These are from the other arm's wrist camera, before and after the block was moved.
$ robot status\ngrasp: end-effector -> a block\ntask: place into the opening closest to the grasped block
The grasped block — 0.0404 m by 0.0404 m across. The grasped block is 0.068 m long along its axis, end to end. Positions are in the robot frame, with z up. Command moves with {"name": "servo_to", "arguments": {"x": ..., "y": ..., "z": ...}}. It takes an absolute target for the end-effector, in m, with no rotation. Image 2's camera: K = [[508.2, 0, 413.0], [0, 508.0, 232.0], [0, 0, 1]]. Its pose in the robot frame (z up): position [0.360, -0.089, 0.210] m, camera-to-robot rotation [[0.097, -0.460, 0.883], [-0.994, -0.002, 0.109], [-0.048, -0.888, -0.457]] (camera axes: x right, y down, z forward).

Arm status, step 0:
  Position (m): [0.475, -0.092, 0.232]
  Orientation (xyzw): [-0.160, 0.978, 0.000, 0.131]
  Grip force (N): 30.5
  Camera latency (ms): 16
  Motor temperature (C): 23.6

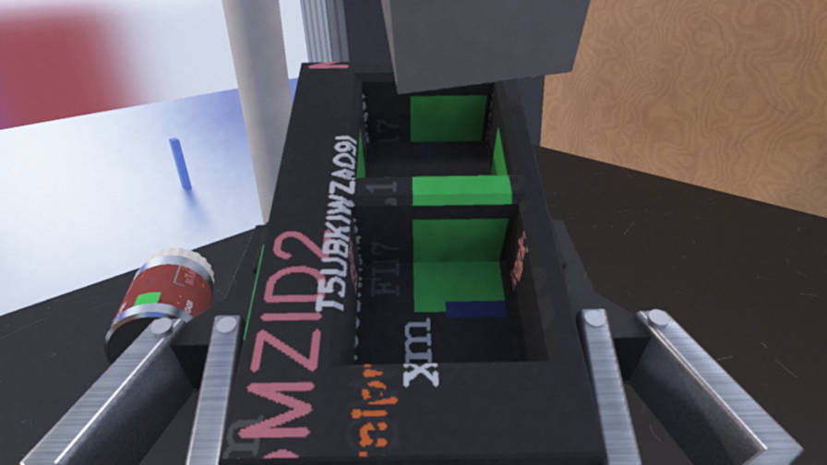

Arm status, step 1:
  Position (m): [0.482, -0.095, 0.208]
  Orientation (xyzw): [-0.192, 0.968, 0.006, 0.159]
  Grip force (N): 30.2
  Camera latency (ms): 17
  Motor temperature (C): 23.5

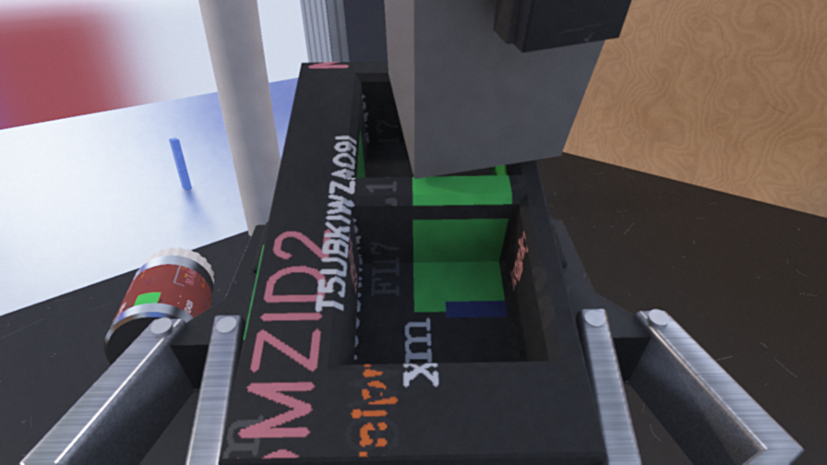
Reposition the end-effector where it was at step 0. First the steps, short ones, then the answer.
Now at [0.482, -0.095, 0.208]
Move by [-0.007, 0.003, 0.024]
x: 0.482 - 0.007 = 0.475
y: -0.095 + 0.003 = -0.092
z: 0.208 + 0.024 = 0.232
=> {"name": "servo_to", "arguments": {"x": 0.475, "y": -0.092, "z": 0.232}}

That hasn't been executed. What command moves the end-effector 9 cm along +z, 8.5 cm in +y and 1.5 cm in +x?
{"name": "servo_to", "arguments": {"x": 0.497, "y": -0.010, "z": 0.298}}

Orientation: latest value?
[-0.192, 0.968, 0.006, 0.159]
